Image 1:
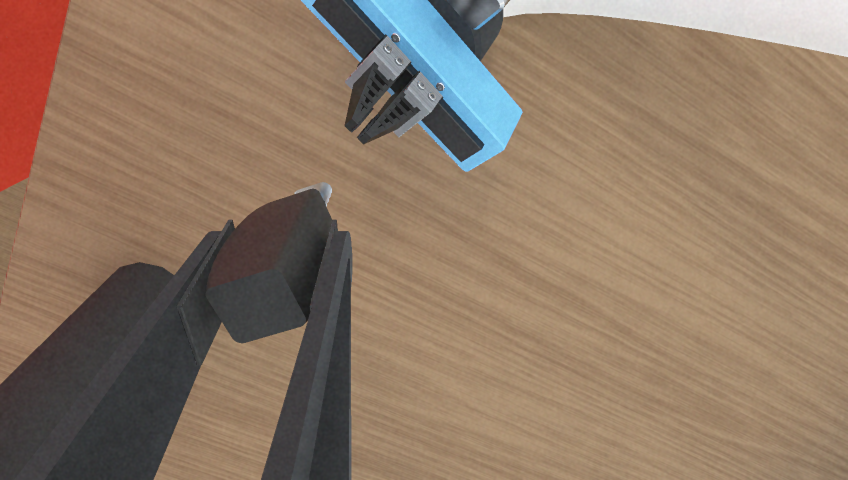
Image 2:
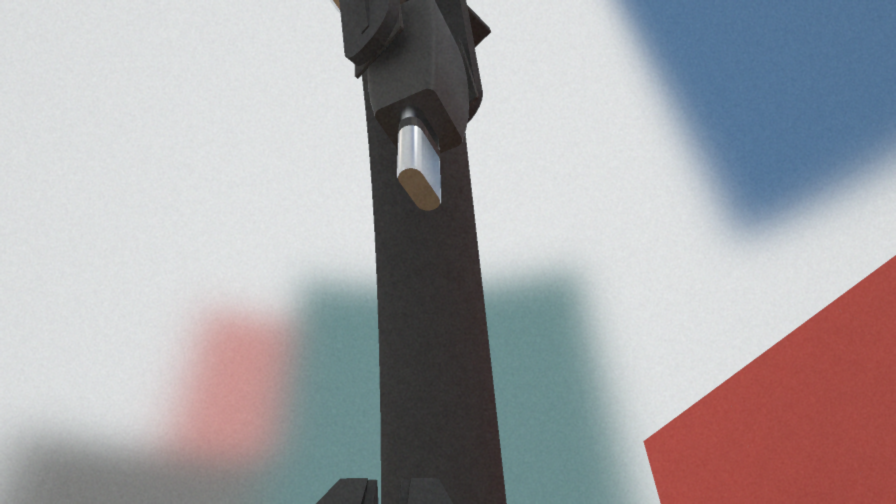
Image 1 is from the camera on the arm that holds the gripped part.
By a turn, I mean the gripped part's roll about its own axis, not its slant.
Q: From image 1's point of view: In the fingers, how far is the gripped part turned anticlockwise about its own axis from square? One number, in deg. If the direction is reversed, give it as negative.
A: 18.8
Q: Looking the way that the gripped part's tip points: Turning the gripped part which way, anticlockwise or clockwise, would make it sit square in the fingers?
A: clockwise
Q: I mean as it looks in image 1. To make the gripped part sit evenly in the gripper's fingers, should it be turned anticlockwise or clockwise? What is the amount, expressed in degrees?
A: clockwise, 18.8°
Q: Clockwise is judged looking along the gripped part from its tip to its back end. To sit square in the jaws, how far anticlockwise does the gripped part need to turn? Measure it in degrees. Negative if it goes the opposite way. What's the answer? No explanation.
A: 18.8
